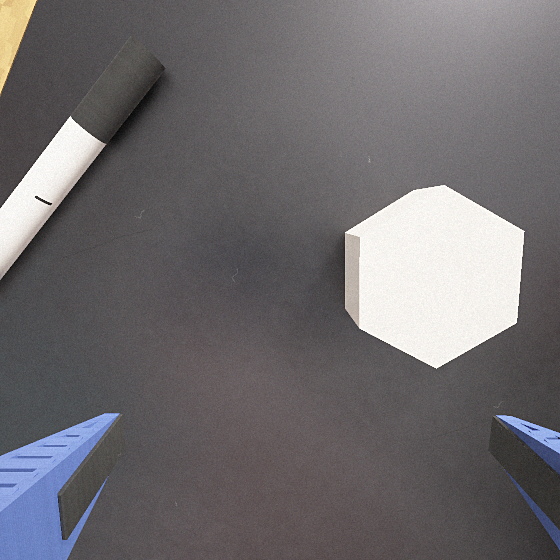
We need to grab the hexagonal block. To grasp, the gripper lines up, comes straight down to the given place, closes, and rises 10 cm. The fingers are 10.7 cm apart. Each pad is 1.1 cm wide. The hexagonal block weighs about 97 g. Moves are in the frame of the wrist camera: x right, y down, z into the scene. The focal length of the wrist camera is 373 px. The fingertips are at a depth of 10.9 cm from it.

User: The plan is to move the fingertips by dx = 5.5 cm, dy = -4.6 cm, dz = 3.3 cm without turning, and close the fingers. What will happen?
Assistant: The fingers miss it, and close on air.

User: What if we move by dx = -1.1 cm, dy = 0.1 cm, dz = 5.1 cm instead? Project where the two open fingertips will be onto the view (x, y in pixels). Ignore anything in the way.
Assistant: (148, 385) and (398, 386)

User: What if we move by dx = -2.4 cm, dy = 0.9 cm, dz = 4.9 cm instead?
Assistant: (116, 406) and (369, 407)

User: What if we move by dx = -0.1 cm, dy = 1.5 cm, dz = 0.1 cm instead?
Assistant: (121, 480) and (483, 481)

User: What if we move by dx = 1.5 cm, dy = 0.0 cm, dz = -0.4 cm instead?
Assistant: (172, 437) and (551, 439)

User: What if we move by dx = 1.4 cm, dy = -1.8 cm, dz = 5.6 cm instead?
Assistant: (209, 339) and (450, 341)

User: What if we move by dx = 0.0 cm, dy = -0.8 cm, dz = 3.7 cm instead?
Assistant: (163, 371) and (436, 373)
